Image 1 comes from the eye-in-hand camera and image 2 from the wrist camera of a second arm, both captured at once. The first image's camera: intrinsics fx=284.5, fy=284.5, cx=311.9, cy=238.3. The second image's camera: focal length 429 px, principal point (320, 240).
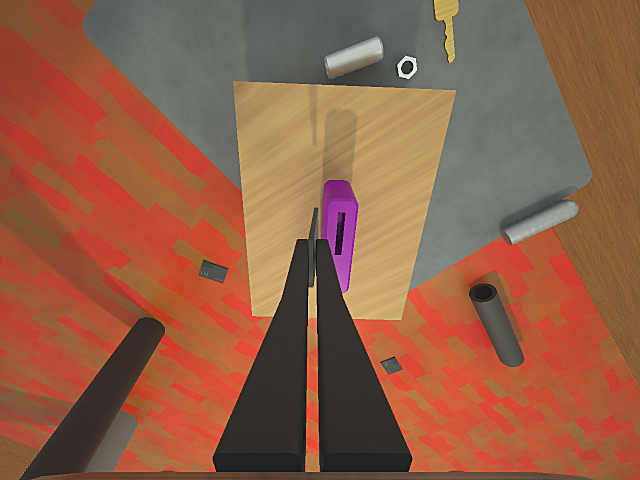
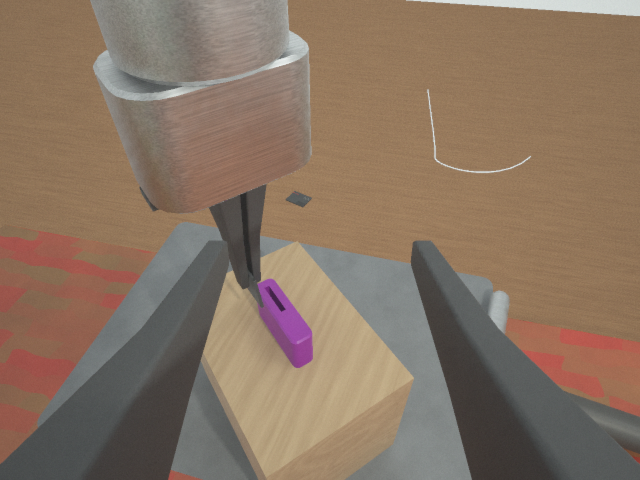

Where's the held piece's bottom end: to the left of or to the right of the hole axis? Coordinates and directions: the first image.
left

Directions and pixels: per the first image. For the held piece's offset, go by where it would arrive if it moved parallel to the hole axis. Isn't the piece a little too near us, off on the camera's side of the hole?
Yes

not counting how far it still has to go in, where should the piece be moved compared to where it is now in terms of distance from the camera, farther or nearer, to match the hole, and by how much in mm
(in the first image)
farther, 7.6 mm
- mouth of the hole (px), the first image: (339, 234)
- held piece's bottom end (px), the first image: (316, 229)
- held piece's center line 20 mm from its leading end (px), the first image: (313, 249)
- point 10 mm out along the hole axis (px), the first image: (341, 243)
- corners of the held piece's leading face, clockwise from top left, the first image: (314, 207), (318, 207), (318, 249), (314, 249)
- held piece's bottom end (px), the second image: (254, 296)
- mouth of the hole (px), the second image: (274, 298)
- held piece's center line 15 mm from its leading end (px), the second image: (250, 284)
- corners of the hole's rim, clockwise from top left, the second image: (264, 287), (268, 285), (285, 309), (281, 311)
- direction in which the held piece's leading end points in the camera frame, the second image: [0.06, 0.65, 0.76]
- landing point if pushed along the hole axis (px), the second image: (255, 301)
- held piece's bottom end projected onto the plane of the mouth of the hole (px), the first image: (316, 224)

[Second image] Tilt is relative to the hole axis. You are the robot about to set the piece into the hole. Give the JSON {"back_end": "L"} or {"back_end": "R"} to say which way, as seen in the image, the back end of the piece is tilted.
{"back_end": "L"}

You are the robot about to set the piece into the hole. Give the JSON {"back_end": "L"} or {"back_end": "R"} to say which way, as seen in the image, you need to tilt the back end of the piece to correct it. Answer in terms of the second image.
{"back_end": "R"}
